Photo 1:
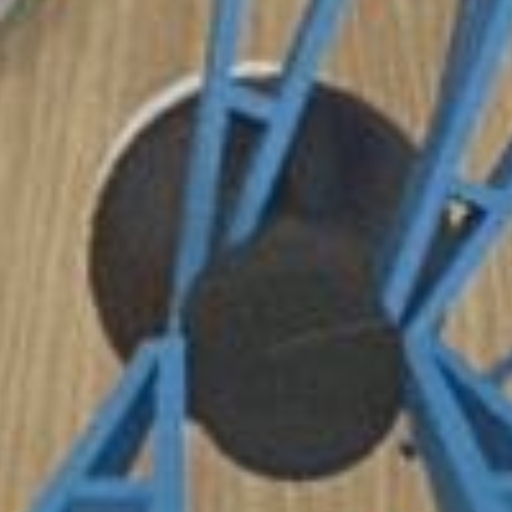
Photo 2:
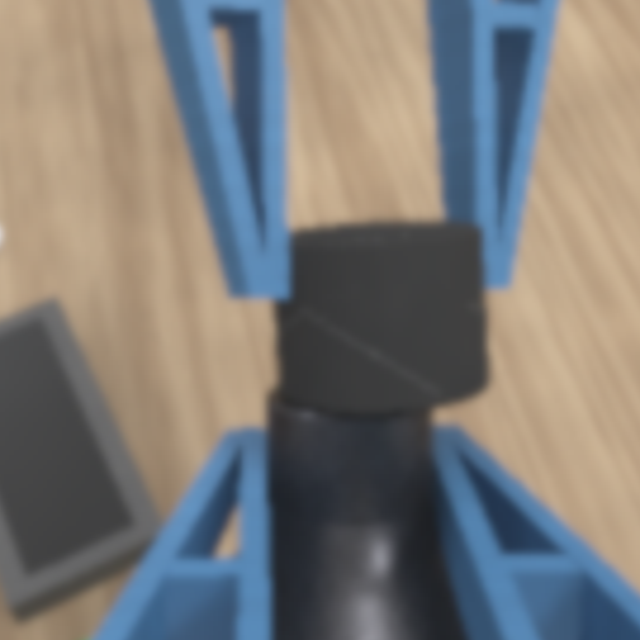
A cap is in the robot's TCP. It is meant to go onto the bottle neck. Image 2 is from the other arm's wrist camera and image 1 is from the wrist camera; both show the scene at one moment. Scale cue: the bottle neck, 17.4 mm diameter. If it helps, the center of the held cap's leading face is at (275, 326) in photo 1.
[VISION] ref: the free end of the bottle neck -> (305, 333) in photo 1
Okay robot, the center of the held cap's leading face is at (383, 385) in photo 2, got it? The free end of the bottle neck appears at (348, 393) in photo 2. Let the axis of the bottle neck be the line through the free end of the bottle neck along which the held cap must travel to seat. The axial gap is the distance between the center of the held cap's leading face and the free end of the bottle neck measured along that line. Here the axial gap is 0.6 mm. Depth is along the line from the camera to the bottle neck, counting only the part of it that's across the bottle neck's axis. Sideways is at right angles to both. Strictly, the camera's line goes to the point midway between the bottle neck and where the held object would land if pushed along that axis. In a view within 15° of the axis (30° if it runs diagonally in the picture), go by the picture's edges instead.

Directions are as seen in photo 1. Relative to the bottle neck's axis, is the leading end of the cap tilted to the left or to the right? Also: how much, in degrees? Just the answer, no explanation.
Left, 2°

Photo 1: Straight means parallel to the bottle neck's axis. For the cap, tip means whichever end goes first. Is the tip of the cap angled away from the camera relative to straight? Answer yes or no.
no

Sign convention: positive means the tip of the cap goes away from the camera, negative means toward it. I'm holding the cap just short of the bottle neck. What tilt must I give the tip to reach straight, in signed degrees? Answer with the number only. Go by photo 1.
2

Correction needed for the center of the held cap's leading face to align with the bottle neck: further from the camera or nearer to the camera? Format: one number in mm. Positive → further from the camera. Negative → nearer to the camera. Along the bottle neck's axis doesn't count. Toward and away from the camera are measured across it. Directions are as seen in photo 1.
+2.3
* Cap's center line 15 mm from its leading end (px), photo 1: (298, 374)
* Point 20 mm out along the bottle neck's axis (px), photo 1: (335, 395)
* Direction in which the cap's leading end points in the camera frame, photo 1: [-0.06, -0.13, 0.99]
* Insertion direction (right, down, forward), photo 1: [-0.02, -0.11, 0.99]
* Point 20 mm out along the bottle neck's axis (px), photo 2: (346, 200)
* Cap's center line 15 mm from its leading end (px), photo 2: (374, 241)
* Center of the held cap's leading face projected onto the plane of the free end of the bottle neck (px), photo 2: (383, 391)
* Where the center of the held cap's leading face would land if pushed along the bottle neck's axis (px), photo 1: (274, 325)
